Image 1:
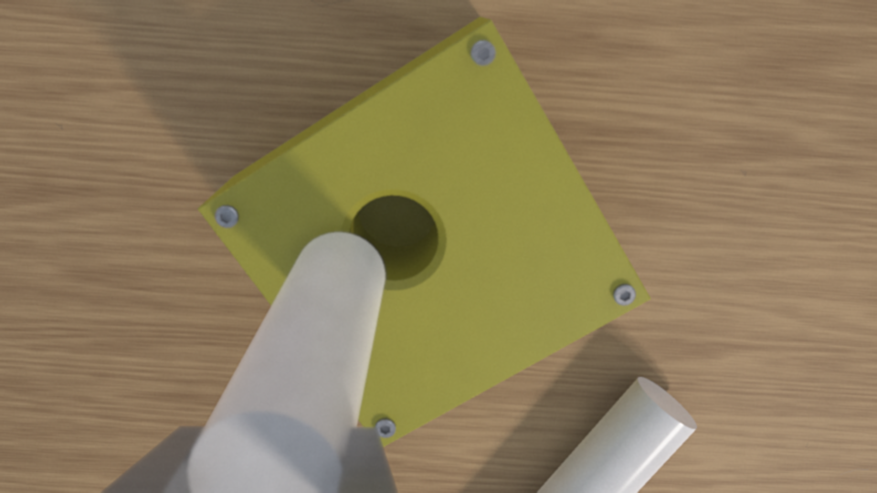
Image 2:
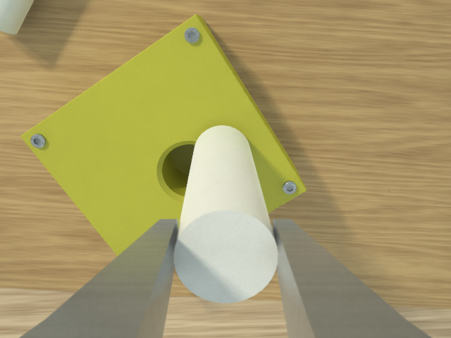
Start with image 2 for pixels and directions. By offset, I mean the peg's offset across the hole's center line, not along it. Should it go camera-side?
No.
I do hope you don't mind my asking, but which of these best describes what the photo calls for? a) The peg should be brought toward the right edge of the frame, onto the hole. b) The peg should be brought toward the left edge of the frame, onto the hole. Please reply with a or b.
b
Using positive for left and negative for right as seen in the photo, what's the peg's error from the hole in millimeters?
-12.1 mm
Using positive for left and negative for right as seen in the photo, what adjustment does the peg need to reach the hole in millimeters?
+12.1 mm
